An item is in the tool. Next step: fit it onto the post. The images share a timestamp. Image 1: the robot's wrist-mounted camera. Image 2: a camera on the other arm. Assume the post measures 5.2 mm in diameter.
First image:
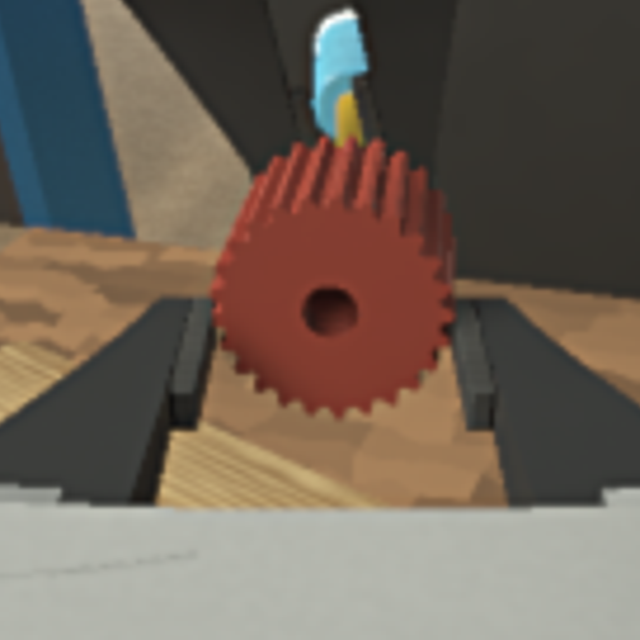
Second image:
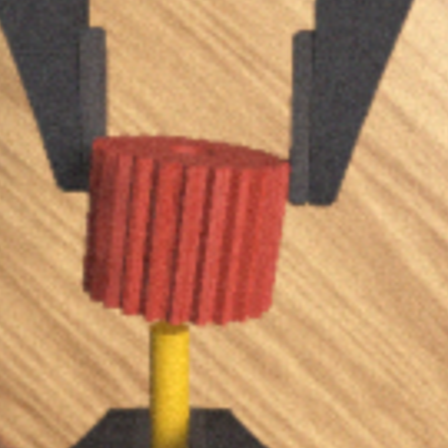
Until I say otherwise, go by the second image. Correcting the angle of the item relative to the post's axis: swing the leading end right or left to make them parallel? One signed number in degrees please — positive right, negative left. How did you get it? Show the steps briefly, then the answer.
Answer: Leading end at (176, 292)
10 mm back along its center line: (185, 213)
If it were straight, that would be at (177, 213)
The difference has a component of 8.6 px right
At about 8.38 px/mm, that's 8.6 / 8.38 = 1.0 mm
Its back end leans asin(1.0 / 10) = 6° that way, so its leading end points left
Answer: 6

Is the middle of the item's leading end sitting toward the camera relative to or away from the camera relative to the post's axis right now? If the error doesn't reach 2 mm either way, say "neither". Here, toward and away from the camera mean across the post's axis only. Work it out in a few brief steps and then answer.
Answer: The second image: leading end at (176, 292), post at (169, 327)
The first image: leading end at (346, 238), post at (361, 250)
Let g be the gap along the axis, d the offset away from the second image's camera, and s the offset to the right in the second image
s ≈ 1.0 mm
In the second image it looks 4.3 mm out along the axis: 0.93 g + 0.37 d = 4.3
In the first image it looks -1.4 mm out along the axis: 0.36 g + 0.92 d + 0.15 s = -1.4
Solving: g = 6.3 mm, d = -4.1 mm
Answer: toward

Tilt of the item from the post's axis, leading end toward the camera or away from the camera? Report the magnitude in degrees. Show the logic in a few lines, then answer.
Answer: Leading end at (176, 292)
10 mm back along its center line: (185, 213)
If it were straight, that would be at (177, 213)
The difference has a component of 0.4 px away from the camera
At about 2.05 px/mm, that's 0.4 / 2.05 = 0.2 mm
Its back end leans asin(0.2 / 10) = 1° that way, so its leading end points toward the camera
Answer: toward, 1°

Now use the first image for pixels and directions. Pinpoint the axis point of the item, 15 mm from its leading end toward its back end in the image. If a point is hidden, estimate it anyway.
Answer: (332, 299)

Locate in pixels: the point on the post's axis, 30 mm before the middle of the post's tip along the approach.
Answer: (368, 370)

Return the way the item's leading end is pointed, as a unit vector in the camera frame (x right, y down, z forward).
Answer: [0.13, -0.39, 0.91]

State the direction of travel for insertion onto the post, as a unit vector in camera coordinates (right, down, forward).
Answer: [0.03, -0.35, 0.94]

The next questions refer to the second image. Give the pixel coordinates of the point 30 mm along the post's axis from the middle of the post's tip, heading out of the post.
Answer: (169, 95)

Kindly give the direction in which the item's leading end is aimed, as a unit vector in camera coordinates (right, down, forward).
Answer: [-0.10, 0.92, 0.37]

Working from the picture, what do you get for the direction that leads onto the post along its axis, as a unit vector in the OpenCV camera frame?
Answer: [0.00, 0.92, 0.40]

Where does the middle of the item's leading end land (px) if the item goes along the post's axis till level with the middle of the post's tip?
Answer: (176, 339)

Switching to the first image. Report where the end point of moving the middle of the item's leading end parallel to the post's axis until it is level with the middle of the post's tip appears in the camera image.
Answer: (345, 218)
